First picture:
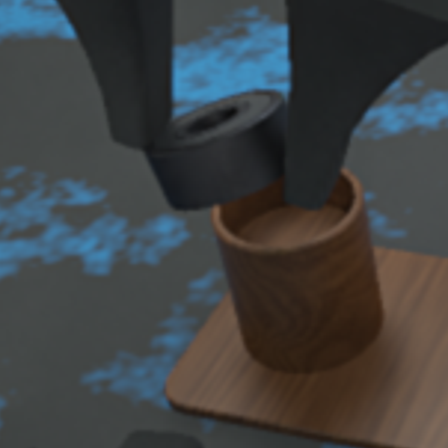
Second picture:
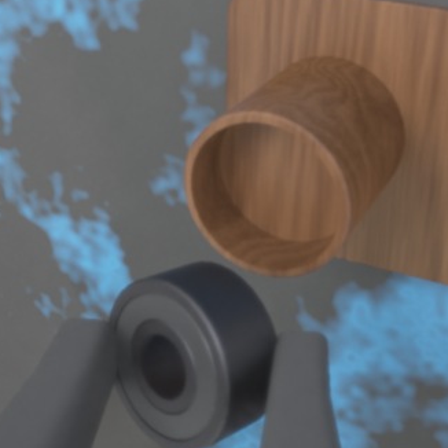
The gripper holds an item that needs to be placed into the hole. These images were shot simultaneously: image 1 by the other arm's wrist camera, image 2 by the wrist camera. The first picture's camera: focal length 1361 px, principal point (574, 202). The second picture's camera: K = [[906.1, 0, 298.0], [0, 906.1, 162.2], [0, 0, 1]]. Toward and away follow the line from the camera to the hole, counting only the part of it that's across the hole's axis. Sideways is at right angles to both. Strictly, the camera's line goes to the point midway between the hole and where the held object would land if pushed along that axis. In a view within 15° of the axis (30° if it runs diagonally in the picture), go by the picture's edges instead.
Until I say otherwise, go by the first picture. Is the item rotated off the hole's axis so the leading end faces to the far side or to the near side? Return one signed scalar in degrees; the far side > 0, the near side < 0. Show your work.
If it were straight, the item would be seen about 54° from end-on
It's seen about 73° from end-on
Its tail end leans 73 - 54 = 19° to the far side, so its leading end points to the near side
So: -19
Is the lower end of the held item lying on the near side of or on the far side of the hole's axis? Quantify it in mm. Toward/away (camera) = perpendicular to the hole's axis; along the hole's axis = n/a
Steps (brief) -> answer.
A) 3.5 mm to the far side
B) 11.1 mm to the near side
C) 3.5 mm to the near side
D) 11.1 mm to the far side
The first picture: leading end at (237, 175), hole at (287, 202)
The second picture: leading end at (216, 344), hole at (262, 198)
Let g be the gap along the axis, d the offset away from the first picture's camera, and s the offset to the right in the first picture
s ≈ -6.1 mm
In the first picture it looks 5.2 mm out along the axis: 0.8 g + 0.6 d + 0.01 s = 5.2
In the second picture it looks 8.4 mm across the axis (right is positive): -0.94 d + 0.34 s = 8.4
Solving: g = 14.9 mm, d = -11.1 mm
So: B
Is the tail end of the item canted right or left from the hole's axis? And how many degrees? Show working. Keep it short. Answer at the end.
Leading end at (237, 175)
10 mm back along its center line: (208, 111)
If it were straight, that would be at (223, 117)
The difference has a component of 13.9 px left
At about 7.49 px/mm, that's 13.9 / 7.49 = 1.9 mm
Its tail end leans asin(1.9 / 10) = 11° that way, so its leading end points right
So: 11° left
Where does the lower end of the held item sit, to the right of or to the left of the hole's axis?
Left
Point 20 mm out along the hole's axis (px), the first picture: (264, 95)
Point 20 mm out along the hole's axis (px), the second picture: (189, 272)
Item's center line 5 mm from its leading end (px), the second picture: (186, 357)
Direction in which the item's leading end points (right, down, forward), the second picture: [0.64, -0.14, 0.76]
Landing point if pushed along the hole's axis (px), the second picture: (266, 284)
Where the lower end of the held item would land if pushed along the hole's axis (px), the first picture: (256, 255)
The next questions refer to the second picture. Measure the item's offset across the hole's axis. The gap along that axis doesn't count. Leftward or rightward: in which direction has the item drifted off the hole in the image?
Rightward
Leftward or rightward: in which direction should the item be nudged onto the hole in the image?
Leftward
